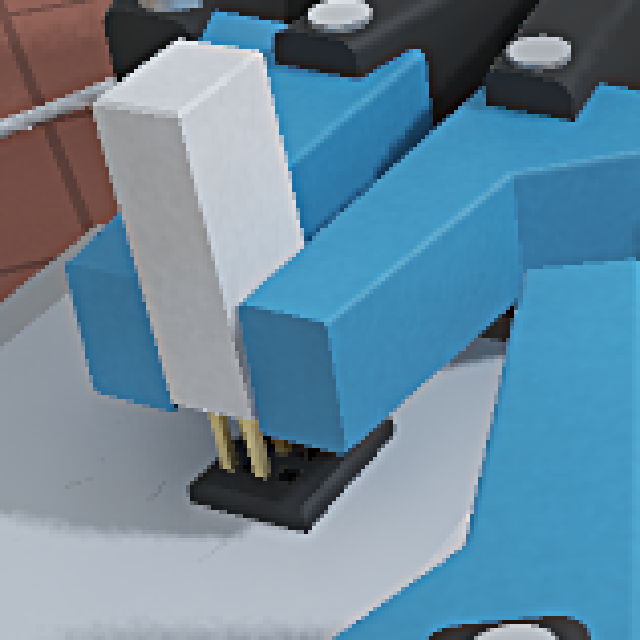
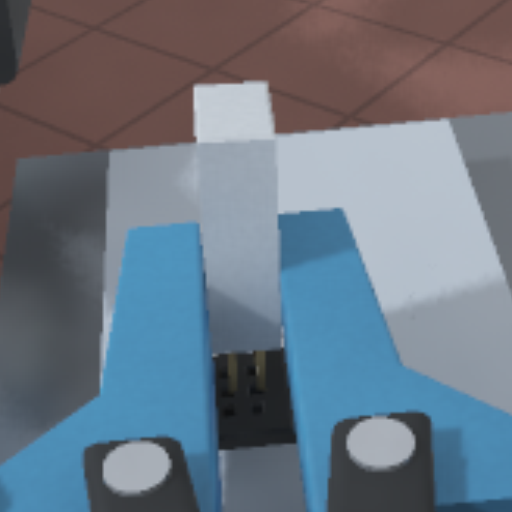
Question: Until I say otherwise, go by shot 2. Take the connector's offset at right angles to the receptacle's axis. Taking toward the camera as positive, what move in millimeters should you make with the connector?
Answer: 2 mm
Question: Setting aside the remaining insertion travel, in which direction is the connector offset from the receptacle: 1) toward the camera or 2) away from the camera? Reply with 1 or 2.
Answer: 2
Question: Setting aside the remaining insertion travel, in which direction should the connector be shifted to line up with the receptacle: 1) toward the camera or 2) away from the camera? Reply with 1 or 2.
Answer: 1
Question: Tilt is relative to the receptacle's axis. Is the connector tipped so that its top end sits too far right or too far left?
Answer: right
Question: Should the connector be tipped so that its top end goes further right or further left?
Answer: left
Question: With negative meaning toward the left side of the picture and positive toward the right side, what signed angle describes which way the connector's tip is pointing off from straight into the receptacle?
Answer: -2°
